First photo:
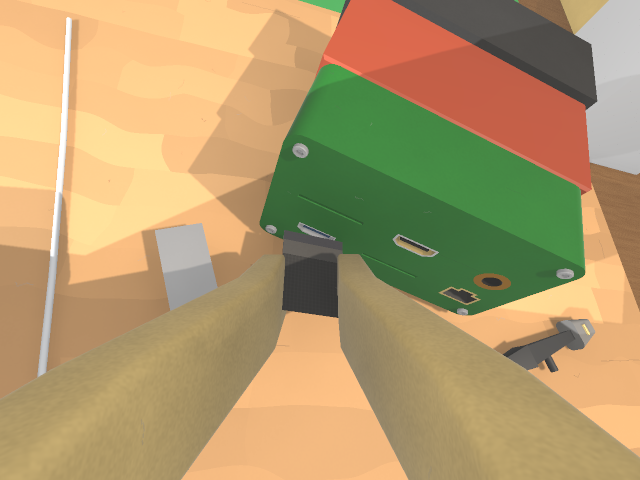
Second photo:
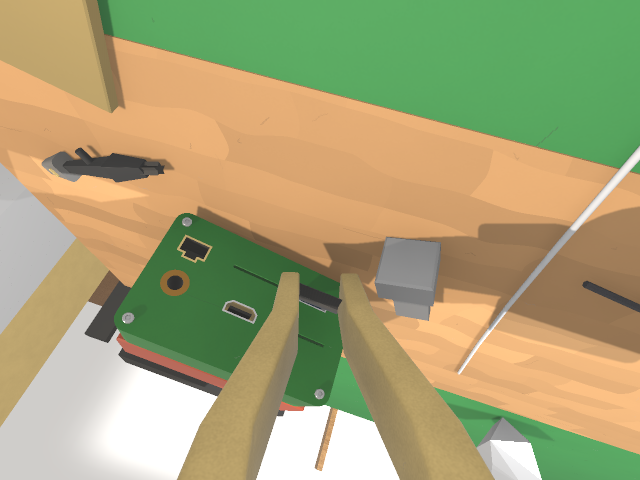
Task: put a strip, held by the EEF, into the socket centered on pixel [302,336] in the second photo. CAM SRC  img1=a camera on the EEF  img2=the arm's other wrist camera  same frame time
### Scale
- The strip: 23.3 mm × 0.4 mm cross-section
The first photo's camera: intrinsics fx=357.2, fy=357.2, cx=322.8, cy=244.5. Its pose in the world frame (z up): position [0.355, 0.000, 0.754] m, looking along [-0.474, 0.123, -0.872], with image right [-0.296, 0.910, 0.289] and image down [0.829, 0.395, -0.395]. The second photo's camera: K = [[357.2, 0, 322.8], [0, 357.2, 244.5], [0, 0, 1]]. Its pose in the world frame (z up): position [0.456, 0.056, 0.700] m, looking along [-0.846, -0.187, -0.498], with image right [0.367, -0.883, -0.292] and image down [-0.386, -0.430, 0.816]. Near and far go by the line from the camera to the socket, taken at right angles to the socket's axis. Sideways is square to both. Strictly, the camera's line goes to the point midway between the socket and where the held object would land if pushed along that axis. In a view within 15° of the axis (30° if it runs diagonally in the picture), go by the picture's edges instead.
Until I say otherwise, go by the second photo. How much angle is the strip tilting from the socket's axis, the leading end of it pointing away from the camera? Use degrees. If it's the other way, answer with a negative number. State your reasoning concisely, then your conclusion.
Leading end at (315, 305)
30 mm back along its center line: (319, 291)
If it were straight, that would be at (339, 288)
The difference has a component of 17.2 px towards the camera
At about 2.04 px/mm, that's 17.2 / 2.04 = 8.4 mm
Its back end leans asin(8.4 / 30) = 16° that way, so its leading end points away from the camera
Final answer: 16
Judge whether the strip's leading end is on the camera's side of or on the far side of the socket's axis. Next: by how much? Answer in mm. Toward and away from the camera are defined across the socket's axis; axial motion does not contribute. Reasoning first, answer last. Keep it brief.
The second photo: leading end at (315, 305), socket at (302, 336)
The first photo: leading end at (313, 236), socket at (330, 209)
Let g be the gap along the axis, d the offset away from the second photo's camera, and s the offset downward in the second photo
s ≈ -9.7 mm
In the second photo it looks 12.9 mm out along the axis: 0.35 g + 0.93 d + 0.07 s = 12.9
In the first photo it looks 11.7 mm out along the axis: 0.83 g + 0.4 d - 0.4 s = 11.7
Solving: g = 2.9 mm, d = 13.5 mm
Final answer: 13.5 mm to the far side
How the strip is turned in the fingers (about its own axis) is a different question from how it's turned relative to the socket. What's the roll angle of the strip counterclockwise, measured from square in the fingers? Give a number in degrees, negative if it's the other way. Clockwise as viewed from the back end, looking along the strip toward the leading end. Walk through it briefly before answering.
Across its leading end, its midline runs from (295, 297) to (335, 313)
Square in the fingers, that would run from (293, 305) to (337, 305)
So it's rolled about 21° clockwise
Final answer: -21
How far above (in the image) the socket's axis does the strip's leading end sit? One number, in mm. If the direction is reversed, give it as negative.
9.7
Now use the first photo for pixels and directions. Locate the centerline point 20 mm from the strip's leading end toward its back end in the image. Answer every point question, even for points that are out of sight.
(313, 283)
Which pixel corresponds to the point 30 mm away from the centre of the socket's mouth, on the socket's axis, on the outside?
(302, 286)
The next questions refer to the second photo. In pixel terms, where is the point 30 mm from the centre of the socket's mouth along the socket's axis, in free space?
(324, 324)
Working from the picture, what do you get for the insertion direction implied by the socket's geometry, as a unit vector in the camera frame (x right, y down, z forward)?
[-0.37, 0.39, 0.85]
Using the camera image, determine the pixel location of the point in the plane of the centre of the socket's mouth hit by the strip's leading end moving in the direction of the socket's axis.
(313, 306)
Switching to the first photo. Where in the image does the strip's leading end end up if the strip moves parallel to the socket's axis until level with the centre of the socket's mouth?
(316, 229)
